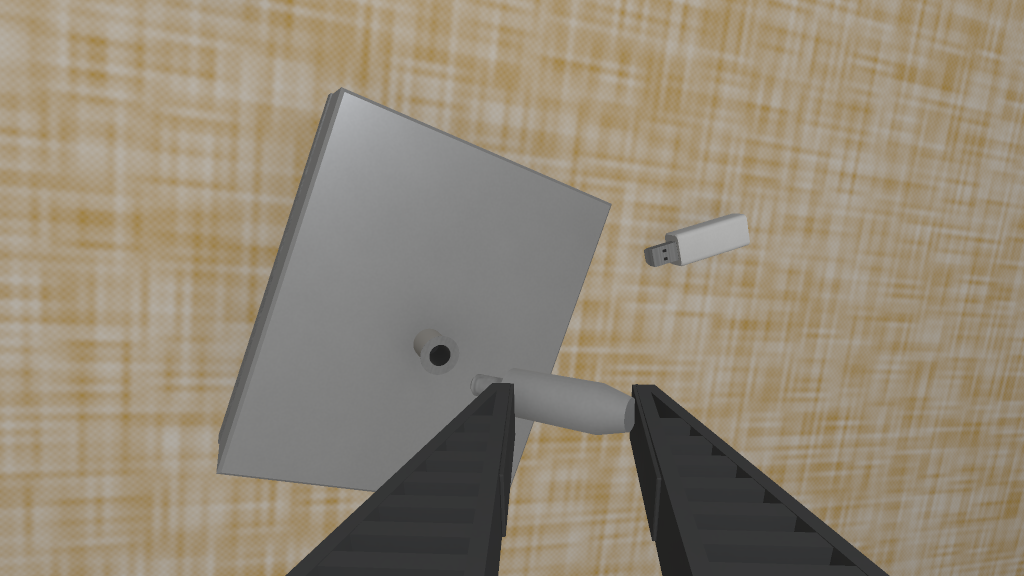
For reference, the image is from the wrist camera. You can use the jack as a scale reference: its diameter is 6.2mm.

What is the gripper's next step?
Tilt the grasped plug's rear end 33.9° left and 2.6° down in the image, pivoting on its tip. Shift the grasped plug 2.9 mm left and 1.6 mm up in the image. Then slide it straight in.
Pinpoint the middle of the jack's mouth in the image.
[439, 355]
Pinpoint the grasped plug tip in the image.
[474, 384]
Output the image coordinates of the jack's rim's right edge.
[450, 353]
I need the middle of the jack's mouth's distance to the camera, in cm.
16.5 cm
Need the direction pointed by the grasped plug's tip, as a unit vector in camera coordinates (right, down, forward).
[-0.85, -0.07, 0.53]
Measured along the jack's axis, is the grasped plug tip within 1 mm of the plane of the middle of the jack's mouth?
no
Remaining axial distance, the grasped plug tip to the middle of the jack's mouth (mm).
20.2 mm
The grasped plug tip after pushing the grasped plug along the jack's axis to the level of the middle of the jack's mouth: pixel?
[450, 359]
